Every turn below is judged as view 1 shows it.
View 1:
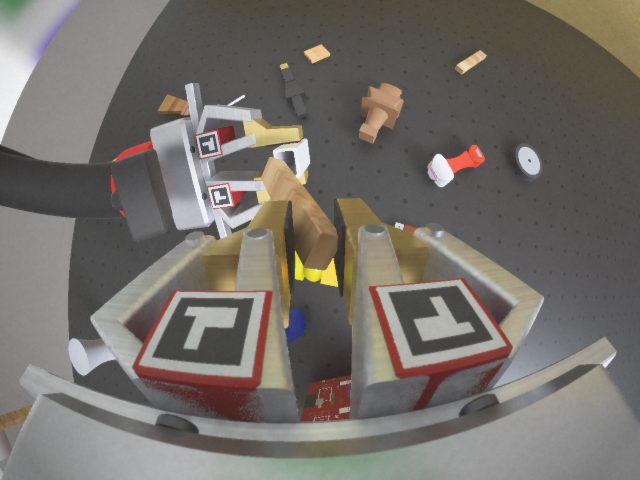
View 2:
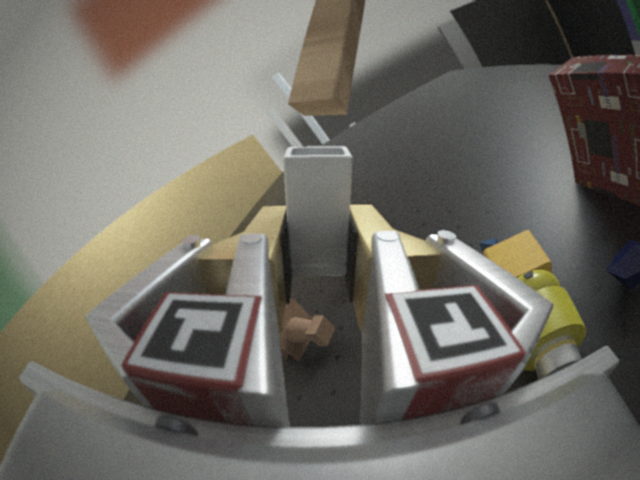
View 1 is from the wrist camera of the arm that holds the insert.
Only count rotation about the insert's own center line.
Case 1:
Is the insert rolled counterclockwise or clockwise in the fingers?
clockwise
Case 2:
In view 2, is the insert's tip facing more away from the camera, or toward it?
toward
